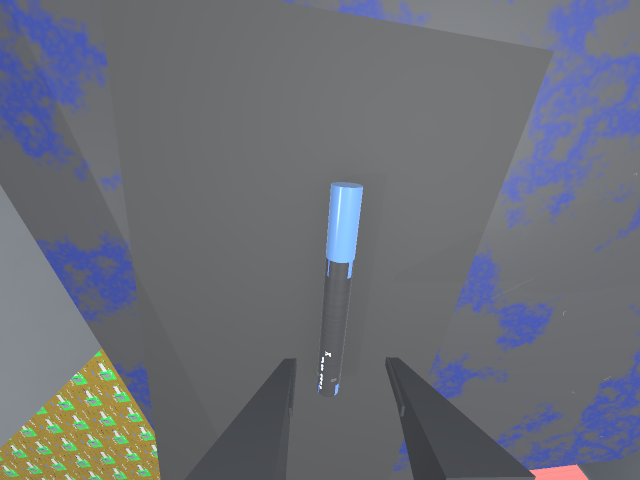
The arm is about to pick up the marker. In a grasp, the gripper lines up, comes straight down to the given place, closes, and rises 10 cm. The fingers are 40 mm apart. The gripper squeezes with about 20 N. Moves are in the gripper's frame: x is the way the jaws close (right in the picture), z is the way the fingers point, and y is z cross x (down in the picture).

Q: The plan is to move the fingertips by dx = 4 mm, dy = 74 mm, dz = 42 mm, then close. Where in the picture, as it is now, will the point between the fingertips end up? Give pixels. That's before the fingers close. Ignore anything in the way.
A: [338, 393]

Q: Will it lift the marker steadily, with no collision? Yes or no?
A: No

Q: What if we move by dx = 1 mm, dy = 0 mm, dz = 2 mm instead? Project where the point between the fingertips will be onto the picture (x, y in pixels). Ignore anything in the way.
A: [342, 358]

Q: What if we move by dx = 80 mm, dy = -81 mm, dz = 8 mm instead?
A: [561, 175]

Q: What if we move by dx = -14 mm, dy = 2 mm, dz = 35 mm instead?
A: [311, 315]

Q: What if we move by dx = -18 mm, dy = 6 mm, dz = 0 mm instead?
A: [301, 371]

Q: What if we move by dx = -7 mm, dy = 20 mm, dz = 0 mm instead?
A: [325, 393]

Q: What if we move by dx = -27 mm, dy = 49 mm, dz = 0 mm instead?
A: [286, 433]

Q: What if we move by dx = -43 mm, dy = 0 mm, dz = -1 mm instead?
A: [243, 364]
